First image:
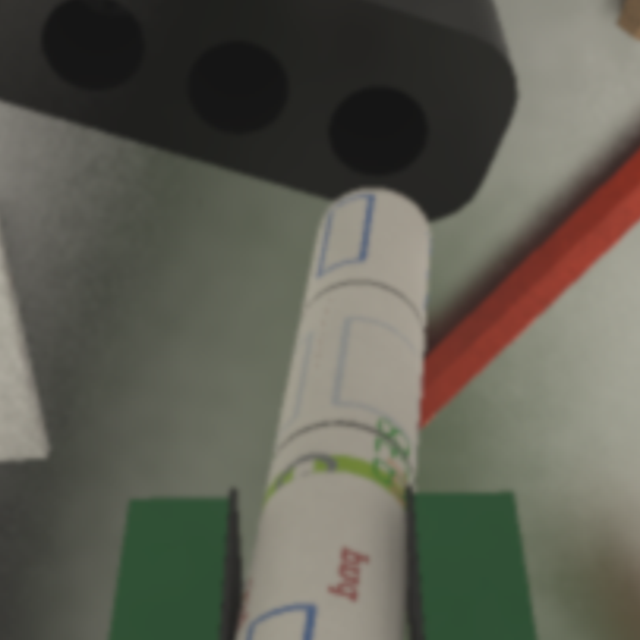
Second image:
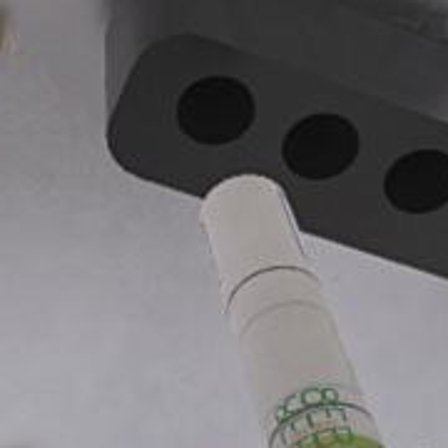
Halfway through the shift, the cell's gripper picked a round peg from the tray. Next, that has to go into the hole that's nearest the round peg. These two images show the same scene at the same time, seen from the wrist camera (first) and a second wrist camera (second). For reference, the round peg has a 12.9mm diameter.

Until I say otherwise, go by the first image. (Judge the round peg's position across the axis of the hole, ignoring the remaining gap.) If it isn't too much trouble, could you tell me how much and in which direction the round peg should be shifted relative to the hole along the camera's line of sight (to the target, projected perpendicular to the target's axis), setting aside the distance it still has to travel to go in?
0.7 mm away from the camera

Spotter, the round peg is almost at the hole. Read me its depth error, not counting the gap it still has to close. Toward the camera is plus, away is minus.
+0.7 mm

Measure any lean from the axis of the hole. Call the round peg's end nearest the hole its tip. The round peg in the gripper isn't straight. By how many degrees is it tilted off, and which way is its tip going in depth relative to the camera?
2°, tip away from the camera

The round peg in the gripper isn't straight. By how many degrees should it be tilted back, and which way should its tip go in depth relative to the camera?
2°, tip toward the camera

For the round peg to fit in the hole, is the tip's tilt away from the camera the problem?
Yes

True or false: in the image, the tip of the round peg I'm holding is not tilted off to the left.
True

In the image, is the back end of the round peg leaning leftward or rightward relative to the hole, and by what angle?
Leftward, 6°

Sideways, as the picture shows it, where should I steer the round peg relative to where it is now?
Further right
